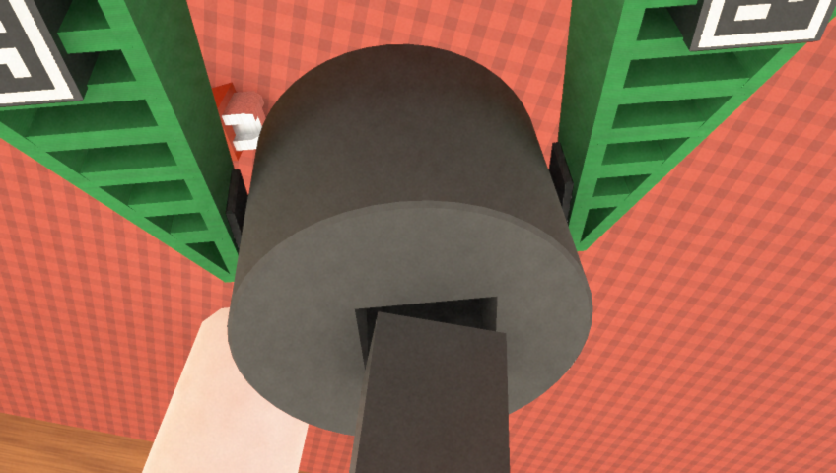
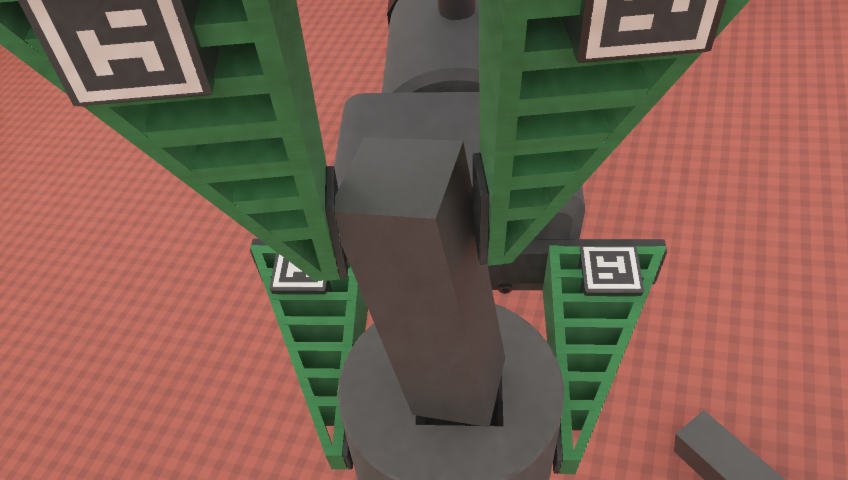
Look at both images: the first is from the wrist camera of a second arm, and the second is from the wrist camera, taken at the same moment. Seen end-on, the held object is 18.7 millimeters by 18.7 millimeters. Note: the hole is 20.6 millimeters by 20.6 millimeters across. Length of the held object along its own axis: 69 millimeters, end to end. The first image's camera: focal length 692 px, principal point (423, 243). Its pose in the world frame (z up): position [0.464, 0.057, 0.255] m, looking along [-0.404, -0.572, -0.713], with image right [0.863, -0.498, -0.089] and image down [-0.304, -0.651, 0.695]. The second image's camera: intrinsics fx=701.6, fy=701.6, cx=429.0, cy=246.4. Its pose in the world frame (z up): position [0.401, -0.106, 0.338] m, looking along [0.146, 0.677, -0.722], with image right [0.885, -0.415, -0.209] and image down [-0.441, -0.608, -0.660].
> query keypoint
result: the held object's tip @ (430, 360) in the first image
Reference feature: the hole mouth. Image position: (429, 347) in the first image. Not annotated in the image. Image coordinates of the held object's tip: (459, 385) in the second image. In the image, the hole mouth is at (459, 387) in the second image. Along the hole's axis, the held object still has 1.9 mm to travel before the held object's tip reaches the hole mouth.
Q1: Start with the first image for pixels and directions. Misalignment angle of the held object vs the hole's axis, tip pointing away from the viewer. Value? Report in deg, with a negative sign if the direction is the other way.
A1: -1
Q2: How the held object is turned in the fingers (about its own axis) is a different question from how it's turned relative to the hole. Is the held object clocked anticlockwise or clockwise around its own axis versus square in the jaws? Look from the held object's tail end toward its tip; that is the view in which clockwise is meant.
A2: Clockwise
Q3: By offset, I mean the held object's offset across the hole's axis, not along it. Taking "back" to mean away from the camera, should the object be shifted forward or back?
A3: forward
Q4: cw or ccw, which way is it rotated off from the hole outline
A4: cw
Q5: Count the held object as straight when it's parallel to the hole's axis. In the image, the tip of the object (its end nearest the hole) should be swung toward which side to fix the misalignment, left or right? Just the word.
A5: left
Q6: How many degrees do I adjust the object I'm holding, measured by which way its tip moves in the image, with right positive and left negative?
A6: -8°
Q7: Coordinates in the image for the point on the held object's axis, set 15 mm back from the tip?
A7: (424, 449)
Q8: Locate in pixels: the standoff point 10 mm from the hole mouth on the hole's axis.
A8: (435, 402)
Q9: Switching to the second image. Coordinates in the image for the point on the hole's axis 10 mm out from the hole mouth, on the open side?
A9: (459, 364)
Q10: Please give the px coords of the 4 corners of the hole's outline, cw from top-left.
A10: (419, 351), (501, 352), (503, 426), (415, 424)
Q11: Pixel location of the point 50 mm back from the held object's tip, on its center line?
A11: (419, 249)
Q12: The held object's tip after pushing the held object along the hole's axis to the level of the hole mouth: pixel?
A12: (459, 390)
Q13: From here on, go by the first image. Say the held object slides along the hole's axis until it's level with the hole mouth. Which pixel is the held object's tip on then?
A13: (429, 350)
